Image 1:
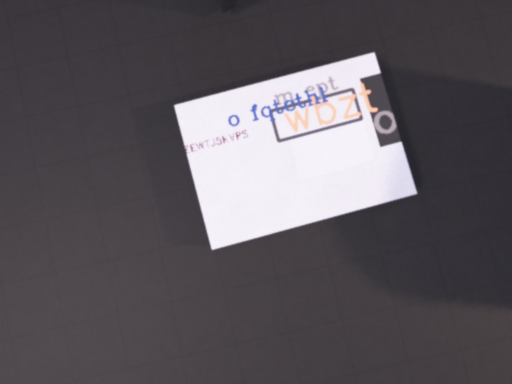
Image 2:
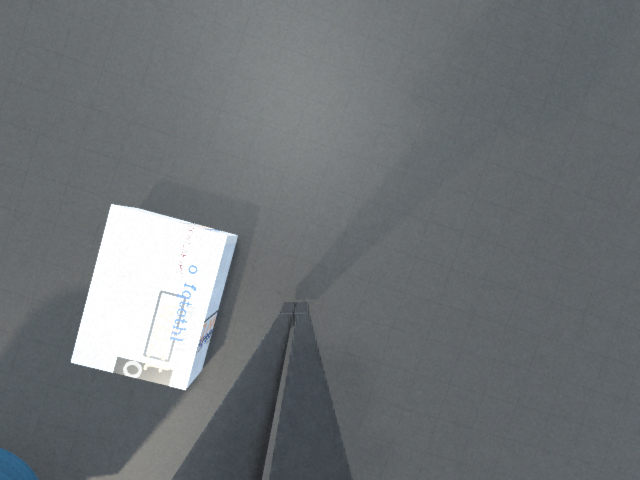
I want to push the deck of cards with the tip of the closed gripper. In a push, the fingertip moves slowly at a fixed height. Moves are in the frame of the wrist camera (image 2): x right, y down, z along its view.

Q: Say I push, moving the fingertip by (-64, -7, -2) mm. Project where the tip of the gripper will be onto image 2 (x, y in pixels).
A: (181, 297)

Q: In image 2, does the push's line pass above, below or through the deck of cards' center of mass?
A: Through it

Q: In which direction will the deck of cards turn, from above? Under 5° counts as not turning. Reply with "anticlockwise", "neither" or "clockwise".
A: neither

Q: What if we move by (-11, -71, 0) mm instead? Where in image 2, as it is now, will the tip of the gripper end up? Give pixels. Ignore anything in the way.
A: (276, 185)
